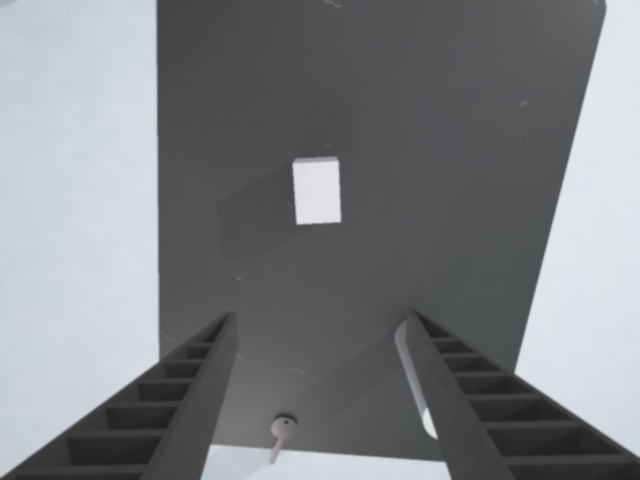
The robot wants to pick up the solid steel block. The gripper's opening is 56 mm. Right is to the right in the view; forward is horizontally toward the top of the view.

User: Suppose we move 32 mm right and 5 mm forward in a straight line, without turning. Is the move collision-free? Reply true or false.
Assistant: true
